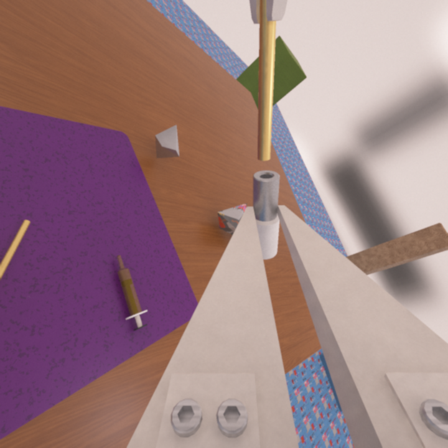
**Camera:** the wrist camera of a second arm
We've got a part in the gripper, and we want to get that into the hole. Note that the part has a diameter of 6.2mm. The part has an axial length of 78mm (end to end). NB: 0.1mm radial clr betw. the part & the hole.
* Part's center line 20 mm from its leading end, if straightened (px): (265, 114)
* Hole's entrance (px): (266, 175)
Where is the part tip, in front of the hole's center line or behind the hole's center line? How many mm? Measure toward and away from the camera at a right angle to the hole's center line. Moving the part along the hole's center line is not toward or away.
0.7 mm behind
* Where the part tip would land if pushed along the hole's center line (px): (263, 174)
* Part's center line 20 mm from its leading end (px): (265, 114)
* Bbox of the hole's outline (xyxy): [259, 172, 272, 178]
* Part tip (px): (263, 158)
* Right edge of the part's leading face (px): (270, 158)
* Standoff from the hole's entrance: 8.5 mm
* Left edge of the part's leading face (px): (257, 158)
